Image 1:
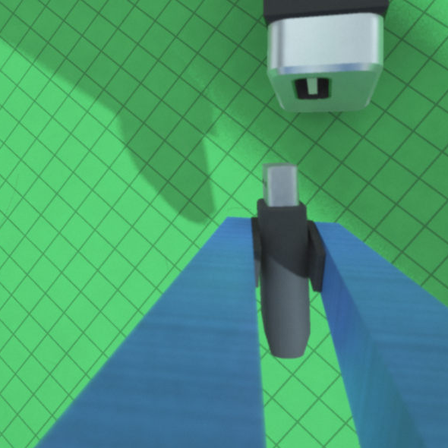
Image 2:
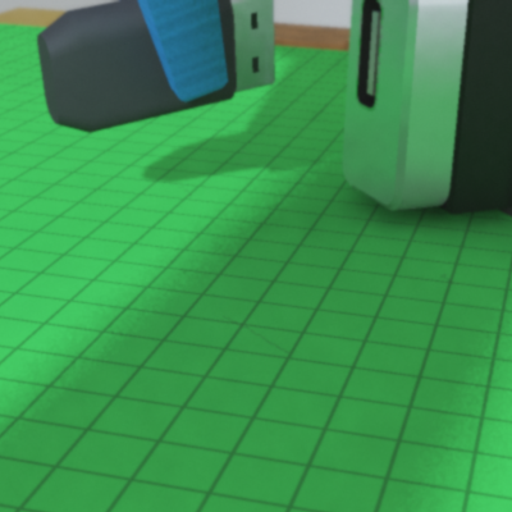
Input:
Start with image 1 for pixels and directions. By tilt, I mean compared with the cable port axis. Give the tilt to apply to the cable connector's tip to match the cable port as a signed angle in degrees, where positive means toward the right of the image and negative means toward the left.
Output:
+3°

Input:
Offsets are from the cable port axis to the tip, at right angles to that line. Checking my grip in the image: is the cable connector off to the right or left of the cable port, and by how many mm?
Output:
Left, 7.8 mm

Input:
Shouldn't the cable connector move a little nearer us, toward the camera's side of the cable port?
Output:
No

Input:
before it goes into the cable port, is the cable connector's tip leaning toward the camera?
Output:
yes

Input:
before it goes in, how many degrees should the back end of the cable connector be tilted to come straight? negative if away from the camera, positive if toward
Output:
+8°

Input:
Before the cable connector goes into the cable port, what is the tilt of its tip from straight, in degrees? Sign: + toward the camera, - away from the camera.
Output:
+8°
